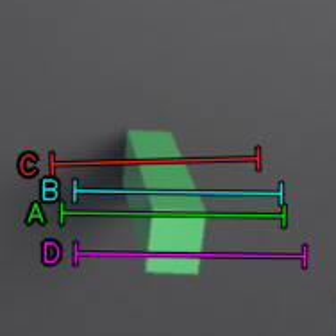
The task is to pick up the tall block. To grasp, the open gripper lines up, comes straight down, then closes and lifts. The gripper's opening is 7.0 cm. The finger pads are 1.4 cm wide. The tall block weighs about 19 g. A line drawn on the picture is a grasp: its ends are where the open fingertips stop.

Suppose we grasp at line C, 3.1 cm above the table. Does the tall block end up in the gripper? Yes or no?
Yes
